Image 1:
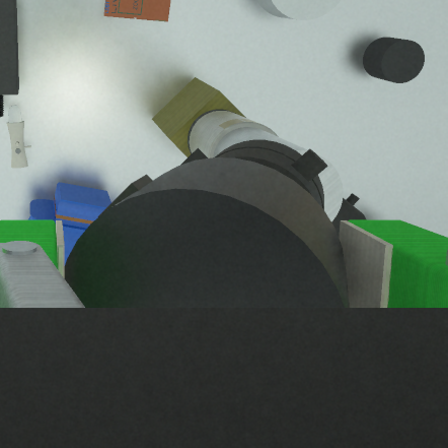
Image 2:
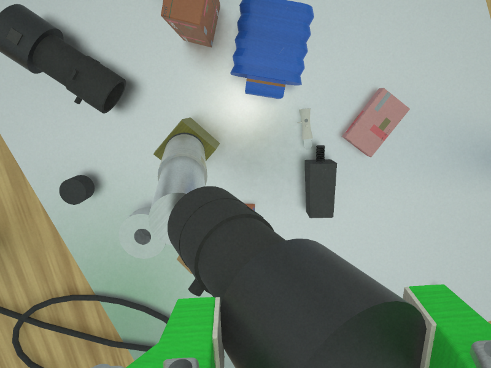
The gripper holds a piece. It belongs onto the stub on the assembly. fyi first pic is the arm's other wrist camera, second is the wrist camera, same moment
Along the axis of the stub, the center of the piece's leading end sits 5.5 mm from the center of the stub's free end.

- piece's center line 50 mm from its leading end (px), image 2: (263, 282)
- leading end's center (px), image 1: (259, 198)

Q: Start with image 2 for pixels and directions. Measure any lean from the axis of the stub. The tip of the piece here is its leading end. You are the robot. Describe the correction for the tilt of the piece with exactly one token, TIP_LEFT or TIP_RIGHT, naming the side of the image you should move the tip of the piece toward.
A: TIP_RIGHT

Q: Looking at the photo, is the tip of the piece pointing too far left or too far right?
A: It's pointing too far left.
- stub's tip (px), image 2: (178, 220)

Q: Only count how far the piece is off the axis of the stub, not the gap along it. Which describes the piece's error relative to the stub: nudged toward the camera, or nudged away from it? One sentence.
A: It's nudged toward the camera.

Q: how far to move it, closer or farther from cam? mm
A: farther, 1.3 mm
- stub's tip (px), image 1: (296, 194)
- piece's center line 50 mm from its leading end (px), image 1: (233, 247)
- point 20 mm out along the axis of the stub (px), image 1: (320, 212)
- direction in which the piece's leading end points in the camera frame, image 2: [-0.46, -0.29, 0.84]
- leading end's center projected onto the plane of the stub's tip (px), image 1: (254, 194)
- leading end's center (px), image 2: (205, 222)
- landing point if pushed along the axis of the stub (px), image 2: (204, 217)

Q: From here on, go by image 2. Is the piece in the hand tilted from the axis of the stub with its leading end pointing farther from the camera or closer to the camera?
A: farther
